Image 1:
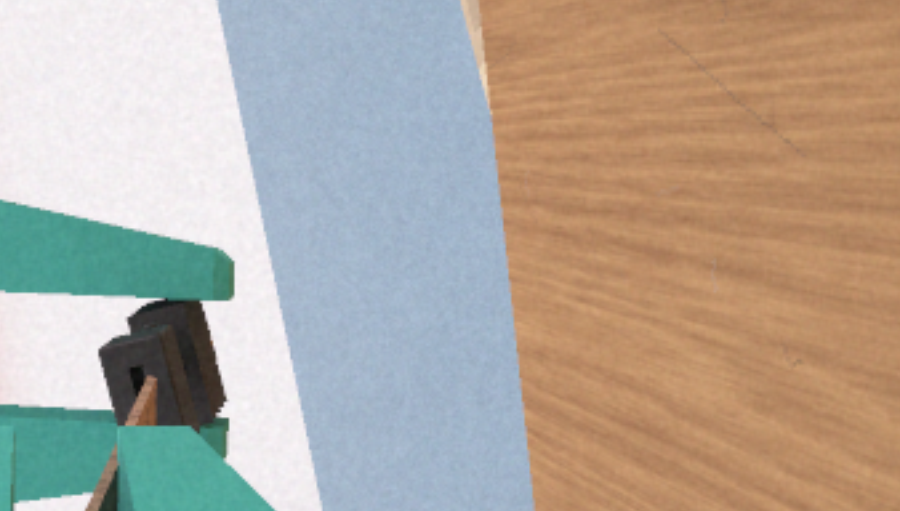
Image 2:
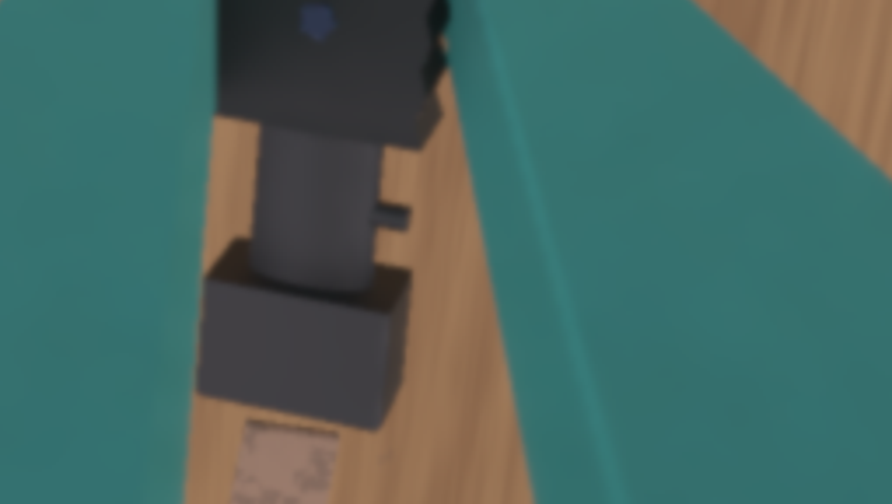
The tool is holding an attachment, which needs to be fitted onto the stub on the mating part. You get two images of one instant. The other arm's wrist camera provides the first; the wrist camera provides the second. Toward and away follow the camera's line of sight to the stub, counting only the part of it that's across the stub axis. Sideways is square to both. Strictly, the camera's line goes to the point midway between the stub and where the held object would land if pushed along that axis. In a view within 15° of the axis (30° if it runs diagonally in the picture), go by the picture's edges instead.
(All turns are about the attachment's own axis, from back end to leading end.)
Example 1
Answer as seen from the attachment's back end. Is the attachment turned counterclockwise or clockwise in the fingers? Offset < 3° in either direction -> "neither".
Clockwise
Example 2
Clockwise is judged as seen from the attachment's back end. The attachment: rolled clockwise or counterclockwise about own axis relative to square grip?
Clockwise
